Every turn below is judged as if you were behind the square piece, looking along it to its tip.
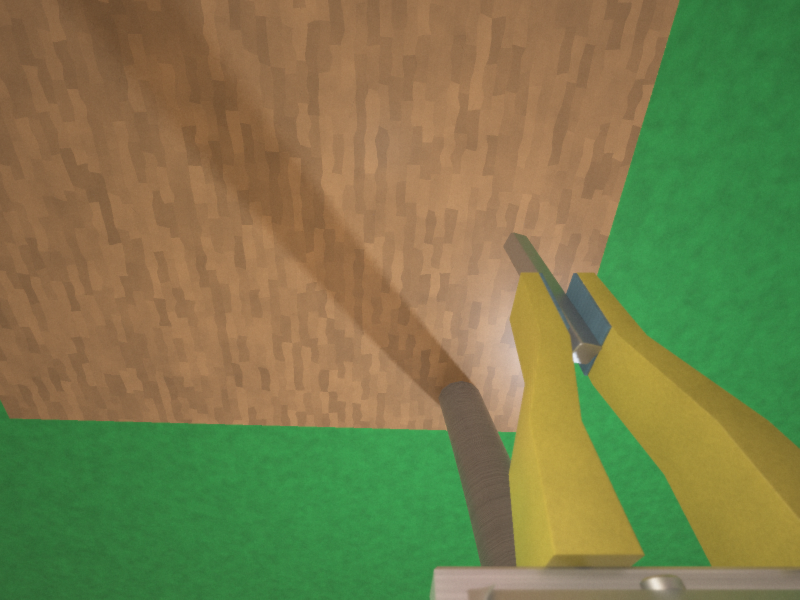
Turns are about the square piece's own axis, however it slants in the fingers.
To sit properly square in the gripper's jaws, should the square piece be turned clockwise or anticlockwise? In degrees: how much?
19 deg anticlockwise
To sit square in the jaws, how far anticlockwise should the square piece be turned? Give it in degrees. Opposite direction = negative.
+19
